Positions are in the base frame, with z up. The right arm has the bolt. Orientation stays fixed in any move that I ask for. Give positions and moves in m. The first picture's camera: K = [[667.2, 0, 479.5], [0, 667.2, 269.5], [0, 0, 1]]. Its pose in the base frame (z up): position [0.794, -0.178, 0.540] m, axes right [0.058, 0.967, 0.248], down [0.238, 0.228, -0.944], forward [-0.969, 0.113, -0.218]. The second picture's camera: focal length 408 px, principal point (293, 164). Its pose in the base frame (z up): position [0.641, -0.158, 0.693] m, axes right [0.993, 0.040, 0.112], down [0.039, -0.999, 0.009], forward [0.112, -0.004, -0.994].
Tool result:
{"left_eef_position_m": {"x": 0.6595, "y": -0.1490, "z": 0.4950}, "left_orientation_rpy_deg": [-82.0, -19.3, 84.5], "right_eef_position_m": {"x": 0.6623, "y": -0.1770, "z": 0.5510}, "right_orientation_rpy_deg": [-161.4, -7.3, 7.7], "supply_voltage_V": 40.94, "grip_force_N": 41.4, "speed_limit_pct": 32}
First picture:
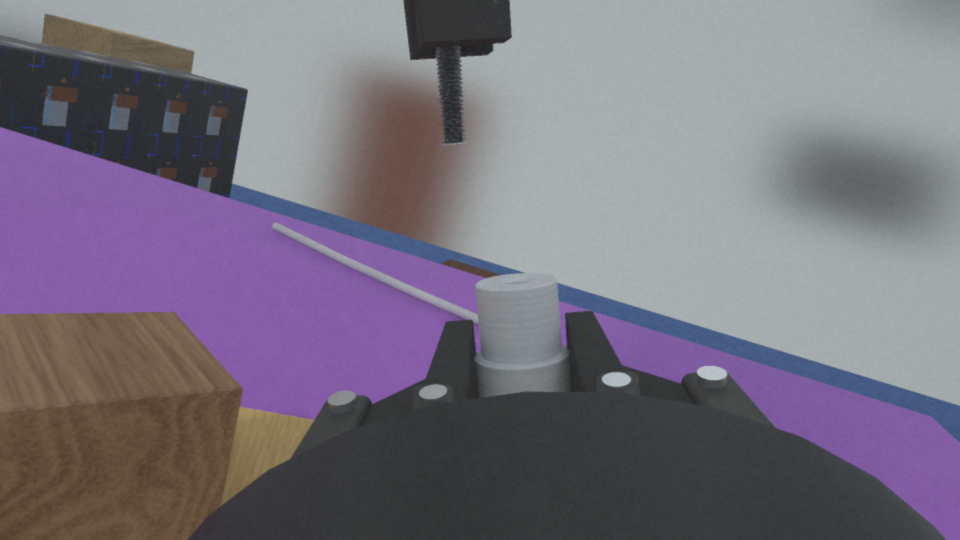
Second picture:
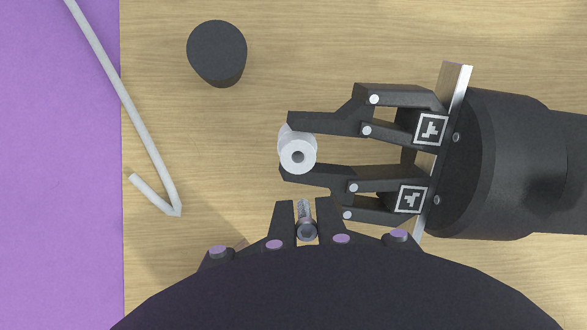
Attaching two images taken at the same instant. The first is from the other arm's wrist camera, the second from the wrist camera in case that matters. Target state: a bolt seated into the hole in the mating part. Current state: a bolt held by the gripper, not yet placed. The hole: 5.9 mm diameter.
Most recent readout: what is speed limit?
32%
